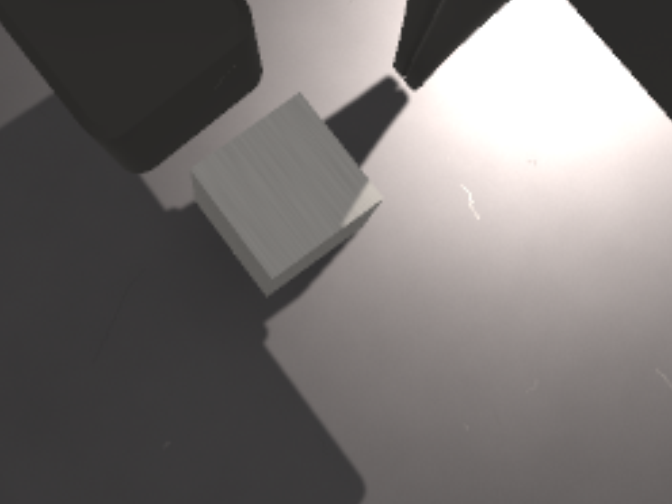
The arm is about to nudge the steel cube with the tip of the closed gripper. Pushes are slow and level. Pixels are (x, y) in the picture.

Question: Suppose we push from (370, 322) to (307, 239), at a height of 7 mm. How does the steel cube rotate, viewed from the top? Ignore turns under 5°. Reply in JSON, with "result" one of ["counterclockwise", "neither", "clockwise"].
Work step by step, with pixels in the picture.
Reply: In the picture, it goes mostly up.
The center of mass is at (282, 199). Projected to the push's height, it's at (280, 208).
The push's line passes through the center of mass.
Pushing up, through the center of mass, slides it with almost no turn.
Answer: {"result": "neither"}
